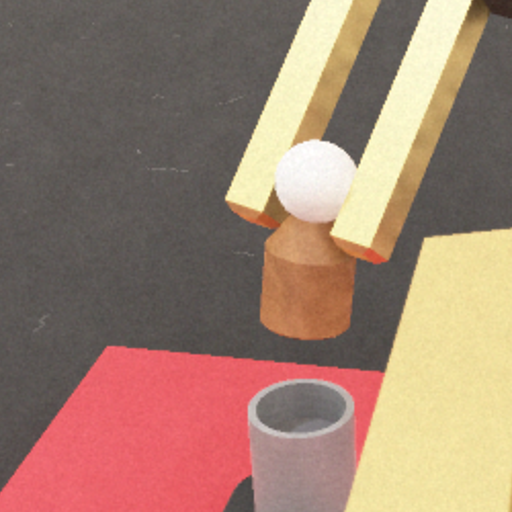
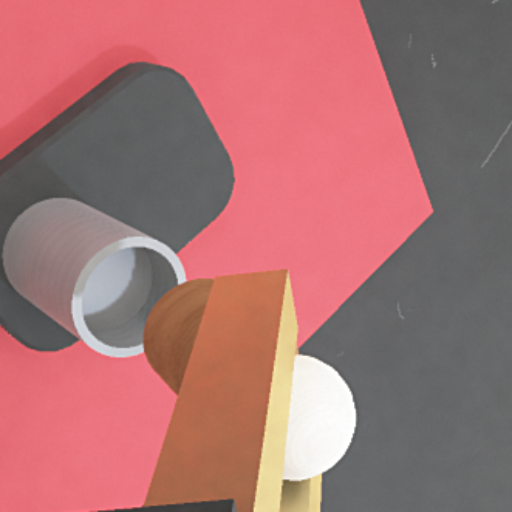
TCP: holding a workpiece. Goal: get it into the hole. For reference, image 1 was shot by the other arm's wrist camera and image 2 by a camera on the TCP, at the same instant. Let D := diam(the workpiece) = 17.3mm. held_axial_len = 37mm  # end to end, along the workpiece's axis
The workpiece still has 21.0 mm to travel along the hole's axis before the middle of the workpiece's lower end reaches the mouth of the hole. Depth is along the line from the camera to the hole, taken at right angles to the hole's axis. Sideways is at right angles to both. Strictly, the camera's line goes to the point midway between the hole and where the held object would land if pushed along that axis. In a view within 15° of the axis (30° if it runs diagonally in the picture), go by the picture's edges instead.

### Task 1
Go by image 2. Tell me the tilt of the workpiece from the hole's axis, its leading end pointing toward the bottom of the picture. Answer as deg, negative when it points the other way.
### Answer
-6
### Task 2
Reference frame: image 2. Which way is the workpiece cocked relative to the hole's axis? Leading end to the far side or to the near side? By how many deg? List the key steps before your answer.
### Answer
Leading end at (196, 331)
30 mm back along its center line: (295, 419)
If it were straight, that would be at (326, 410)
The difference has a component of 19.5 px to the near side
At about 5.21 px/mm, that's 19.5 / 5.21 = 3.7 mm
Its back end leans asin(3.7 / 30) = 7° that way, so its leading end points to the far side
Answer: 7° to the far side
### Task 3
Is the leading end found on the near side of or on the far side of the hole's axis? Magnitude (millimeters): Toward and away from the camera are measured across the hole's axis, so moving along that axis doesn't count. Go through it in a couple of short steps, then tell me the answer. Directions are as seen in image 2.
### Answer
Image 2: leading end at (196, 331), hole at (132, 298)
Image 1: leading end at (305, 321), hole at (301, 407)
Let g be the gap along the axis, d the offset away from image 2's camera, and s the offset downward in image 2
s ≈ -0.9 mm
In image 2 it looks 10.6 mm out along the axis: 0.56 g + 0.83 d = 10.6
In image 1 it looks 16.8 mm out along the axis: 0.82 g - 0.02 d + 0.57 s = 16.8
Solving: g = 21.1 mm, d = -1.5 mm
Answer: 1.5 mm to the near side
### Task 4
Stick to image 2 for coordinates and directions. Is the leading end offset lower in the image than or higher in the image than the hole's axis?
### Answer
higher
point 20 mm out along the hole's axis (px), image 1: (296, 324)
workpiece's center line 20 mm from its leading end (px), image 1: (313, 227)
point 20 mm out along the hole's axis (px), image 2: (196, 338)
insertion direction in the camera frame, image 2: [-0.67, -0.35, 0.65]
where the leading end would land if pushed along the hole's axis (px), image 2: (128, 289)
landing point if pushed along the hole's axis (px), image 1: (309, 409)
